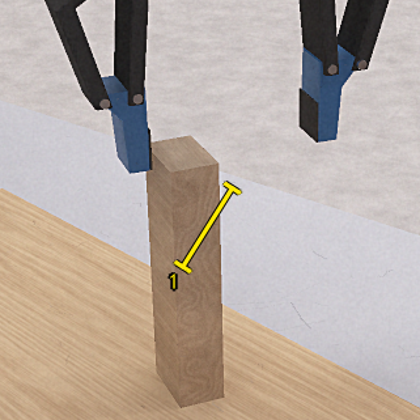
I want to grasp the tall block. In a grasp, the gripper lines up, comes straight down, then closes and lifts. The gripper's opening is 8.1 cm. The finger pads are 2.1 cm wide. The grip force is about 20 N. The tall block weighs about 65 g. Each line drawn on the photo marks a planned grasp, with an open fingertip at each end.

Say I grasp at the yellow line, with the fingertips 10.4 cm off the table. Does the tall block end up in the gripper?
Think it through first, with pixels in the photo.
Open fingertips: [182, 266] and [232, 188]
Way in: clear.
The fingers overlap it by 2.5 cm from their tips.
They only catch its edge, so the first finger pushes it aside.
Answer: No.
